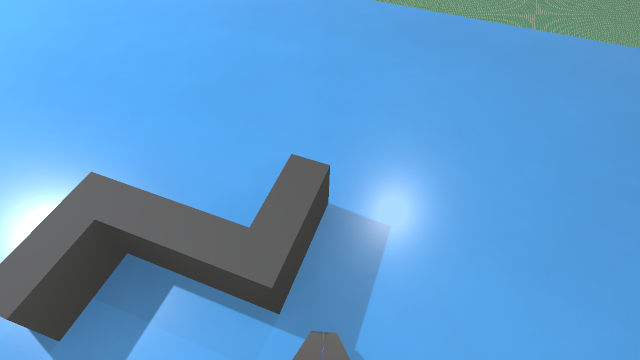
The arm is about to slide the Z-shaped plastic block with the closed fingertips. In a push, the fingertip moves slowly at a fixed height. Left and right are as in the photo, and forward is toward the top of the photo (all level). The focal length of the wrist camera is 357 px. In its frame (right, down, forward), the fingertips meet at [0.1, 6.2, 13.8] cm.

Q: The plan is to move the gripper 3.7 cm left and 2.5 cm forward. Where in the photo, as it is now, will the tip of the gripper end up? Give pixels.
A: [237, 277]

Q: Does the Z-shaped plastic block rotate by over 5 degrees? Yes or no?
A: No
